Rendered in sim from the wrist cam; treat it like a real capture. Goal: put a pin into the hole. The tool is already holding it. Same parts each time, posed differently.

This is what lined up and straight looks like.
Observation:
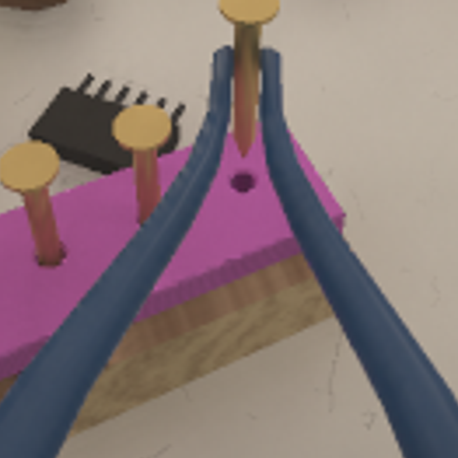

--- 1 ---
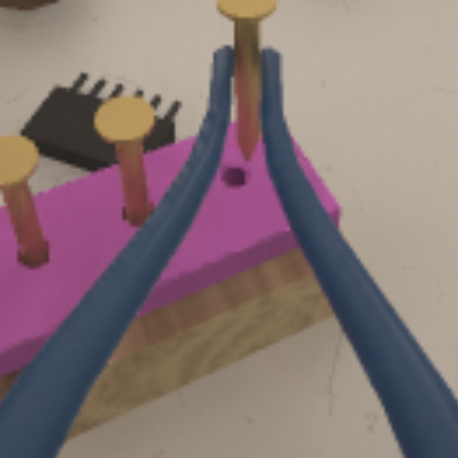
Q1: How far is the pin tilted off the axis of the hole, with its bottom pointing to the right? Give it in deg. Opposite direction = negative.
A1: 0

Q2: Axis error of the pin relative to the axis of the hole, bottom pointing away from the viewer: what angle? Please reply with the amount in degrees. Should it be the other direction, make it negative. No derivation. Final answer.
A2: -2

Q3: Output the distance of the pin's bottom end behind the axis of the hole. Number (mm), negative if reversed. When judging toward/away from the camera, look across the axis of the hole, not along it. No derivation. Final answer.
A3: 1.2
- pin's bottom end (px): (247, 162)
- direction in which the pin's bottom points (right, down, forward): [0.00, 0.76, 0.65]

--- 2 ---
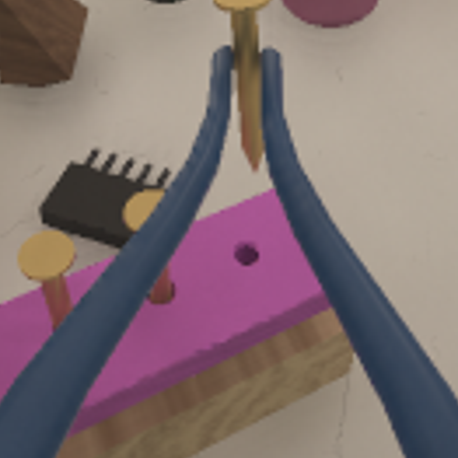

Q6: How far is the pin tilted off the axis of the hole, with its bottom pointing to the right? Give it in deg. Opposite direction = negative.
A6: 3

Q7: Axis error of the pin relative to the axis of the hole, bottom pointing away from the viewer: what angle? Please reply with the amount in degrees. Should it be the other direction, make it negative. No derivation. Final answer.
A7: -6

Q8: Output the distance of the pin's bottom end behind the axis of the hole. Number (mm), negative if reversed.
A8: -0.2
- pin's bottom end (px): (255, 171)
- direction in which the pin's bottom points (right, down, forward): [0.06, 0.82, 0.57]

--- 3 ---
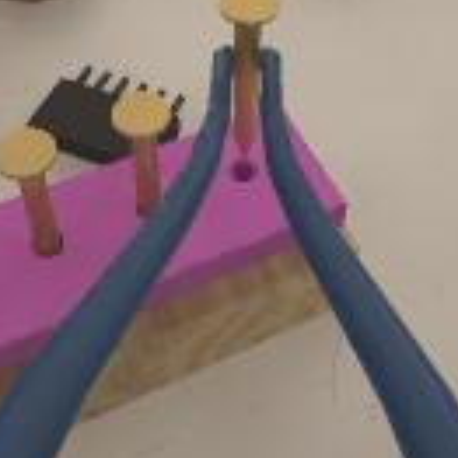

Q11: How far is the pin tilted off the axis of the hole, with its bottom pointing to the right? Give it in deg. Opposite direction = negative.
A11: 0

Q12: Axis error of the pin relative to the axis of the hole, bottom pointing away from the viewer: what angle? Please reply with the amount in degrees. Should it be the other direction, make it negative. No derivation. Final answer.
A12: 0

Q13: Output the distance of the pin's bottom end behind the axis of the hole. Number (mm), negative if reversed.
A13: 0.0
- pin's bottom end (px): (244, 157)
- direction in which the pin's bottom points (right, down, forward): [-0.02, 0.72, 0.69]

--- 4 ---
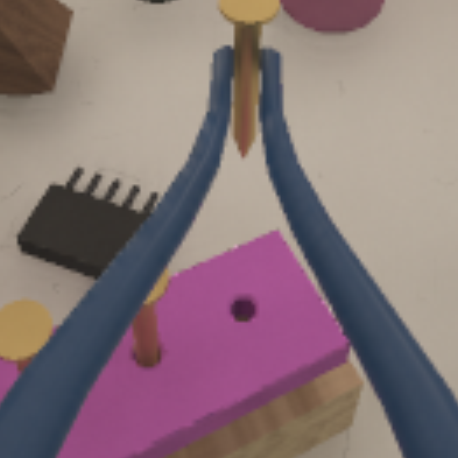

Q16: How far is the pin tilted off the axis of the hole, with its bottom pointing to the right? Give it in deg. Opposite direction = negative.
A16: 0

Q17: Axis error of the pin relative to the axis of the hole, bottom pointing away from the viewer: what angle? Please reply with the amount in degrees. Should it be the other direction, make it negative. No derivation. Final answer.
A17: 0

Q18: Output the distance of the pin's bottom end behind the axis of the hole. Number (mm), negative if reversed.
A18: 19.4
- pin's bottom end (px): (243, 157)
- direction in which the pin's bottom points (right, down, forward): [-0.03, 0.72, 0.69]

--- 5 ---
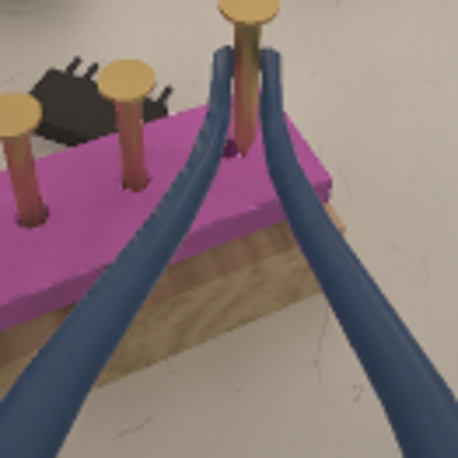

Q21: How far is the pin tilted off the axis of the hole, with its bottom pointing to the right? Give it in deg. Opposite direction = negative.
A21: 0

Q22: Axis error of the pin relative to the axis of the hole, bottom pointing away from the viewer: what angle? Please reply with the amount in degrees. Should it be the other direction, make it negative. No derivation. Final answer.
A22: 2

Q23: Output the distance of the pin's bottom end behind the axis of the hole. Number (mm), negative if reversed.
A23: -3.2
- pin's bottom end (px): (243, 157)
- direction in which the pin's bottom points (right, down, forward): [-0.03, 0.72, 0.69]

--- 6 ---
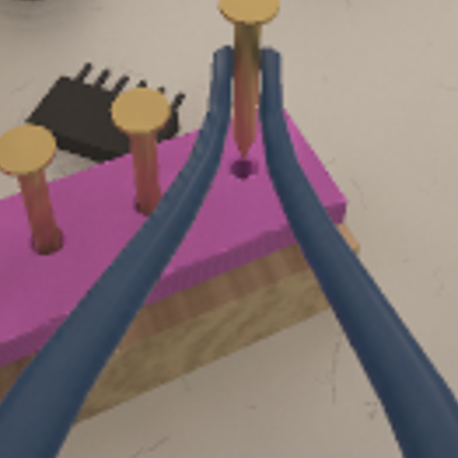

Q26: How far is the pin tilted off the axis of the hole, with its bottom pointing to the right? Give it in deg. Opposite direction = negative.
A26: 0

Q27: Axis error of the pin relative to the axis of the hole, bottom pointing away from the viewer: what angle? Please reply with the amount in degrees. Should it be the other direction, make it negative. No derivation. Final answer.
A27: 0

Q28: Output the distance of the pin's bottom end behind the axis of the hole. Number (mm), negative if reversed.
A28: -0.1
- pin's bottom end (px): (243, 157)
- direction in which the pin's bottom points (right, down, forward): [-0.03, 0.72, 0.69]

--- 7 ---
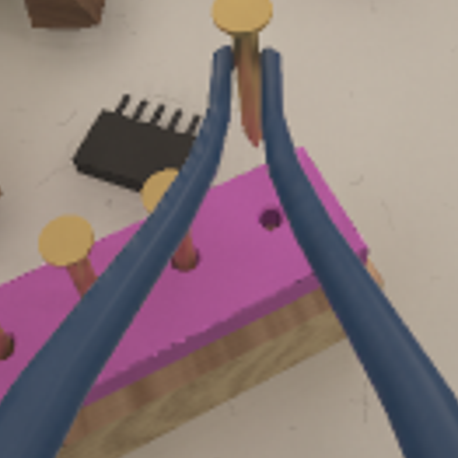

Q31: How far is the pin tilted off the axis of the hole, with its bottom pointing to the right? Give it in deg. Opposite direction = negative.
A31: 0

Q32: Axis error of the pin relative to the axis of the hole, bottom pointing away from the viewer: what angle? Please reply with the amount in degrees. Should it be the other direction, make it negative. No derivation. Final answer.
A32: 0

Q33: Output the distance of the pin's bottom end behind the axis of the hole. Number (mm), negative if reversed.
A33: 3.8
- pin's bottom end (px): (256, 147)
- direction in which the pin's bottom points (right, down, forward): [0.06, 0.65, 0.76]
